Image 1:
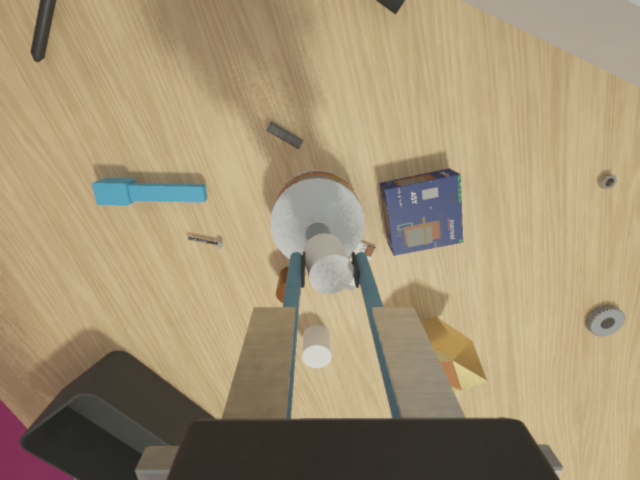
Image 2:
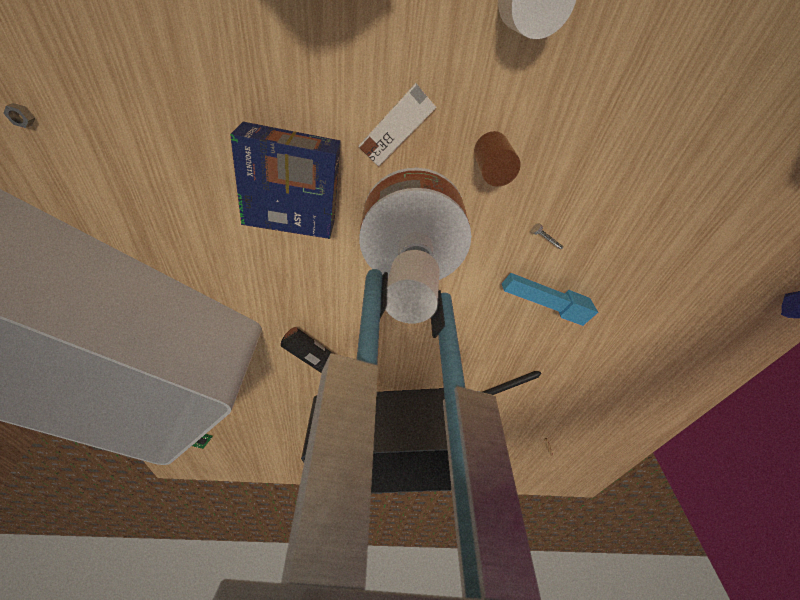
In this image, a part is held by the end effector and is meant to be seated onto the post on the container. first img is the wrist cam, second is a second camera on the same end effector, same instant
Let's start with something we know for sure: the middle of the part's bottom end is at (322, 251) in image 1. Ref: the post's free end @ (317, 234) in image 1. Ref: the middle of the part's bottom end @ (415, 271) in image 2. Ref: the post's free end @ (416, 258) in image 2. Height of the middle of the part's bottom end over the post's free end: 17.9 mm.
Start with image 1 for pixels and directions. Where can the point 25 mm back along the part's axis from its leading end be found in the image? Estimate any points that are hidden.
(331, 273)
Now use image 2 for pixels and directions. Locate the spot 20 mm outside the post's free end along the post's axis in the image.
(417, 281)
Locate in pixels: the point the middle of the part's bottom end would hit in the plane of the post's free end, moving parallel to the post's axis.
(414, 250)
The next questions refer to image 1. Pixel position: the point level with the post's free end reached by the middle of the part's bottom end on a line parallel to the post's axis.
(322, 240)
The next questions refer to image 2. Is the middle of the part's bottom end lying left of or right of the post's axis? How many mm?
Left, 0.7 mm
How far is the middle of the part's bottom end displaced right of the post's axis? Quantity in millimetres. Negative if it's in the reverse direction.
-0.7
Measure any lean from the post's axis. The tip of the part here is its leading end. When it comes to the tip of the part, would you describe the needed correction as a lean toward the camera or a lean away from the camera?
Toward
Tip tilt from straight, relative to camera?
7° away from the camera.
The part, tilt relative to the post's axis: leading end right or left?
Right
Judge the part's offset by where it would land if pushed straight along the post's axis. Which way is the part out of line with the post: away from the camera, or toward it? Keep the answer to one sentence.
It is out of line toward the camera.
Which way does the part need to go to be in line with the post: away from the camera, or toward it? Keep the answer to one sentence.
It needs to go away from the camera.
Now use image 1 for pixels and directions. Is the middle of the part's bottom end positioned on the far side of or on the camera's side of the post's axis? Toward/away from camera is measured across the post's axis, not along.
Far side
